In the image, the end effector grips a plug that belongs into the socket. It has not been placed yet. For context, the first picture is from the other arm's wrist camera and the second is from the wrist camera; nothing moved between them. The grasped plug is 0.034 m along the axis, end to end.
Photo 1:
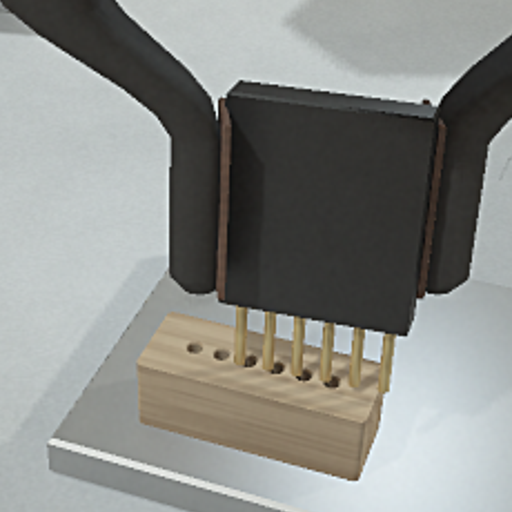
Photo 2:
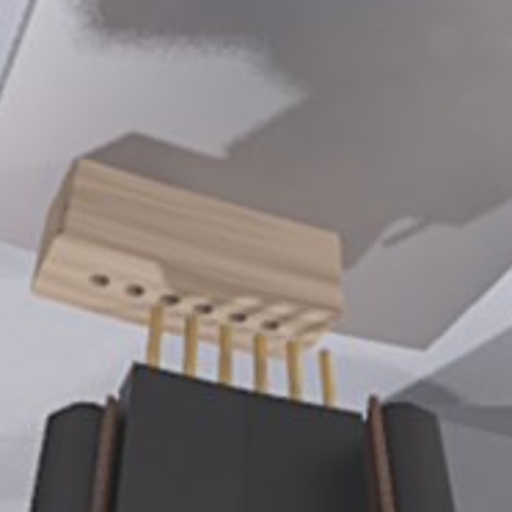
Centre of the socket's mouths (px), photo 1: (262, 364)
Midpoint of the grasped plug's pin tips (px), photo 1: (310, 376)
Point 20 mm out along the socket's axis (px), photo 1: (269, 226)
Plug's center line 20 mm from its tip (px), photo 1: (322, 222)
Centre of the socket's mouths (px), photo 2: (186, 306)
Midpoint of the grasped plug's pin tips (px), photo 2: (242, 333)
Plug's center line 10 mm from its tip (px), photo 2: (242, 412)
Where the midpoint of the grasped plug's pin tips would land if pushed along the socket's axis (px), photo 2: (242, 325)
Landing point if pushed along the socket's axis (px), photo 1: (309, 381)
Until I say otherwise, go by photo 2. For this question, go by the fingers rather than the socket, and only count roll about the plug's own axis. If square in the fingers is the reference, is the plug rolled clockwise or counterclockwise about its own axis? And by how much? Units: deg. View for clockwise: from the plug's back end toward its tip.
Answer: Clockwise, 21 degrees
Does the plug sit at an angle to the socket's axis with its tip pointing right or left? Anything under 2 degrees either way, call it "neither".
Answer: neither
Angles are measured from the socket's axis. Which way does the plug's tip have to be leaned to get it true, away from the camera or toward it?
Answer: Toward
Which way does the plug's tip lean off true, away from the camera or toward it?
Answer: Away
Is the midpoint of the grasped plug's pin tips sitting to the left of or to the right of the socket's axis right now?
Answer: Right
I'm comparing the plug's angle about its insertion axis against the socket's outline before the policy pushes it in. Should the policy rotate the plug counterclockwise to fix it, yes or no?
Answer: No.
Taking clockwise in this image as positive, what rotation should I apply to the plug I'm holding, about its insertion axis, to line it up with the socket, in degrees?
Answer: +2°
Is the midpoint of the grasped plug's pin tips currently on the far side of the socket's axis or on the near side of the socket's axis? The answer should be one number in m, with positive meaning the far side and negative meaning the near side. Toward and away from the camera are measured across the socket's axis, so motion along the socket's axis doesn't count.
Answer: 0.0031
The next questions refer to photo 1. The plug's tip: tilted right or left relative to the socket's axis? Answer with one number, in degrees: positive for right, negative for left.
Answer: 0
